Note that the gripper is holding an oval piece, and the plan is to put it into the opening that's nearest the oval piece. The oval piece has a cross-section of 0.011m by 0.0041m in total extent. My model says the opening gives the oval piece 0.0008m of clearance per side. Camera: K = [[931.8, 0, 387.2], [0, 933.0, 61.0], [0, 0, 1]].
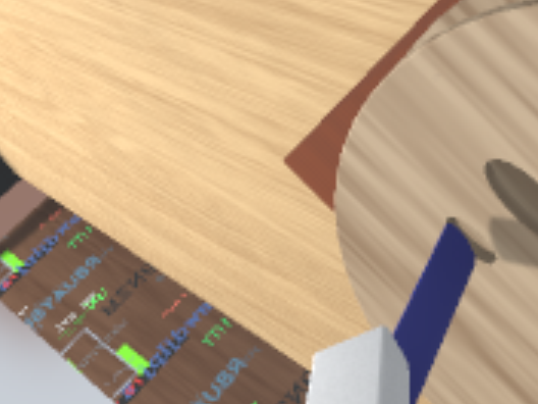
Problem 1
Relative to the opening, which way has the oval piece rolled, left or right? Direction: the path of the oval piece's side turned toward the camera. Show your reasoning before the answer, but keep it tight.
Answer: Across its tip, its midline runs from [451, 246] to [469, 243]
Matched to the opening, that would run from [453, 249] to [467, 240]
So it's rolled about 23° right
So: right

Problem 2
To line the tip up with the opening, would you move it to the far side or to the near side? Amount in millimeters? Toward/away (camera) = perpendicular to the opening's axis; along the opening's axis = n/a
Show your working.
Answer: Tip at [460, 245], opening at [471, 240]
Gap along the axis ≈ 3.3 mm
Pushed straight in, it lands at [466, 234]
Its miss has a component of 2.7 px to the near side
Scale that way ≈ 3.71 px/mm
Offset = 2.7 / 3.71 = 0.7 mm
So: 0.7 mm to the far side

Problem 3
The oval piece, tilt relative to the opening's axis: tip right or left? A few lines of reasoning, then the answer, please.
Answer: Tip at [460, 245]
20 mm back along its center line: [425, 323]
If it were straight, that would be at [418, 316]
The difference has a component of 9.0 px right
At about 5.86 px/mm, that's 9.0 / 5.86 = 1.5 mm
Its back end leans asin(1.5 / 20) = 4° that way, so its tip points left
So: left

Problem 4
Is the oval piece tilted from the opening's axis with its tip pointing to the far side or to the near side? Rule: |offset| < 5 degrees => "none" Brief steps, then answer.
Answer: Tip at [460, 245]
20 mm back along its center line: [425, 323]
If it were straight, that would be at [418, 316]
The difference has a component of 2.1 px to the far side
At about 3.76 px/mm, that's 2.1 / 3.76 = 0.6 mm
Its back end leans asin(0.6 / 20) = 2° that way, so its tip points to the near side
So: none
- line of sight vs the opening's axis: 45 degrees
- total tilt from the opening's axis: 5 degrees
